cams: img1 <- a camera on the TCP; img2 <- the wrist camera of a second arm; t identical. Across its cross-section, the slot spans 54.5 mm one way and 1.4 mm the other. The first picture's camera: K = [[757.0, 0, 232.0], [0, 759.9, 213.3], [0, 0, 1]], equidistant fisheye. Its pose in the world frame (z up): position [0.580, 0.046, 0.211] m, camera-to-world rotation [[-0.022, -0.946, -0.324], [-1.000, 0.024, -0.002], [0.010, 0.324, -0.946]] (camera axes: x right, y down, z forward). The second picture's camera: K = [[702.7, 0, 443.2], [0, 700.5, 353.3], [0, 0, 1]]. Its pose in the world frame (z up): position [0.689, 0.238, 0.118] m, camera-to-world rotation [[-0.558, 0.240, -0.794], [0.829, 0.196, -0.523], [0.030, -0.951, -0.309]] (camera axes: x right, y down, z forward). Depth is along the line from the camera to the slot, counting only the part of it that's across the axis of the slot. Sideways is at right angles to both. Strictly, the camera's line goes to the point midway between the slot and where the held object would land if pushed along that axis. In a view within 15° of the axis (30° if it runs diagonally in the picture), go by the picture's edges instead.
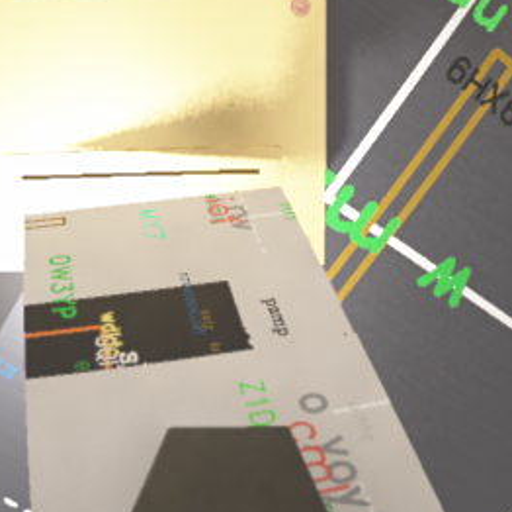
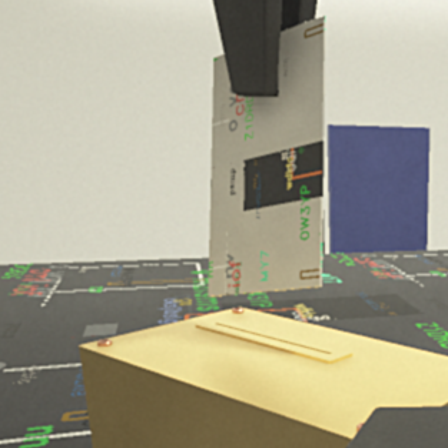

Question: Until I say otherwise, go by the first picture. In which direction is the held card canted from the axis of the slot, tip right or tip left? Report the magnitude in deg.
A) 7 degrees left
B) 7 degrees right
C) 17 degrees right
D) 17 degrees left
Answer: D

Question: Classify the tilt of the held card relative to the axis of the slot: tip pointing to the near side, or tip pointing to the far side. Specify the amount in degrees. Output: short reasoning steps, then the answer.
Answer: Tip at (154, 200)
50 mm back along its center line: (200, 378)
If it were straight, that would be at (124, 308)
The difference has a component of 53.3 px to the far side
At about 5.88 px/mm, that's 53.3 / 5.88 = 9.1 mm
Its tail end leans asin(9.1 / 50) = 10° that way, so its tip points to the near side
So: near side, 10 degrees

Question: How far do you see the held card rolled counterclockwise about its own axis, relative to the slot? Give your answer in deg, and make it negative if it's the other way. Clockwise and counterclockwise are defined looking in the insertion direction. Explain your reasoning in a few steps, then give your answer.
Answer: Across its tip, its midline runs from (30, 214) to (274, 187)
Matched to the slot, that would run from (30, 215) to (274, 186)
So it's rolled about 0°
So: 0
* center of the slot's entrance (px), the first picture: (138, 174)
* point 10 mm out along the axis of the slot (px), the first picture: (132, 187)
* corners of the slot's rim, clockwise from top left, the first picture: (24, 175), (255, 168), (255, 174), (25, 180)
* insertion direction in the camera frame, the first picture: [-0.01, -0.32, 0.95]
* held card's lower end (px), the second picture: (261, 292)
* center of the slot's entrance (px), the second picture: (269, 337)
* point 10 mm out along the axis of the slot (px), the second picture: (268, 308)
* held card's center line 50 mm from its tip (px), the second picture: (264, 143)
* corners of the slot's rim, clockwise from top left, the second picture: (216, 324), (219, 323), (330, 352), (327, 353)
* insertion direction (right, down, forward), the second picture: [-0.03, 0.95, 0.31]
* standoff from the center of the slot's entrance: 14.5 mm
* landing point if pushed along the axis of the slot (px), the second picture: (263, 333)
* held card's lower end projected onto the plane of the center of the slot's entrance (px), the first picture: (159, 180)
